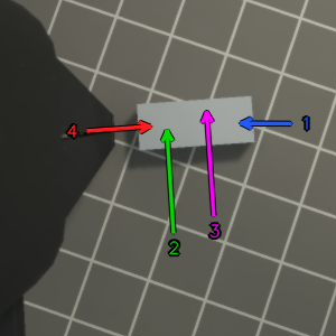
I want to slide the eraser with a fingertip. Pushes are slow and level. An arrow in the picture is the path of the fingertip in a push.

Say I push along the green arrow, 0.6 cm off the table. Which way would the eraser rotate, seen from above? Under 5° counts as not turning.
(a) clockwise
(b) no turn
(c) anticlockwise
a

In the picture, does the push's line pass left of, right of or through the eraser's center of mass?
Left of it

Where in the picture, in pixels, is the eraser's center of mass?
[196, 122]
